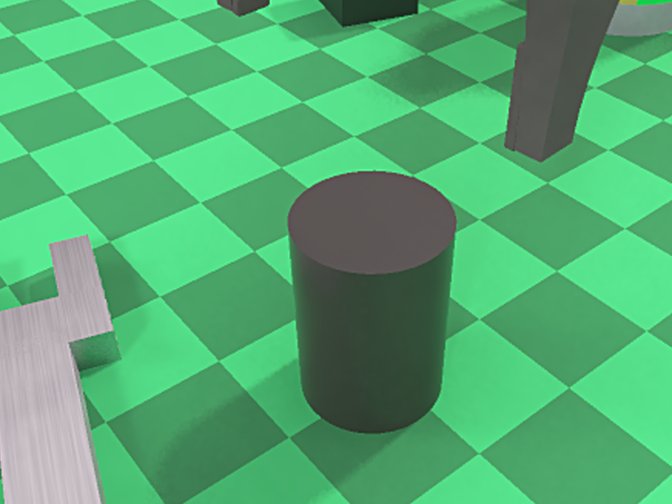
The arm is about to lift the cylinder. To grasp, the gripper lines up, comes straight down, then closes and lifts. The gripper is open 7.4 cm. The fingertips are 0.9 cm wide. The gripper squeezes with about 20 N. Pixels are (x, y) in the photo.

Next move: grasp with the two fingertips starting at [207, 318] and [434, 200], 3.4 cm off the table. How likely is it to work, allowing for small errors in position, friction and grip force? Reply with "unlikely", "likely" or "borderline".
borderline
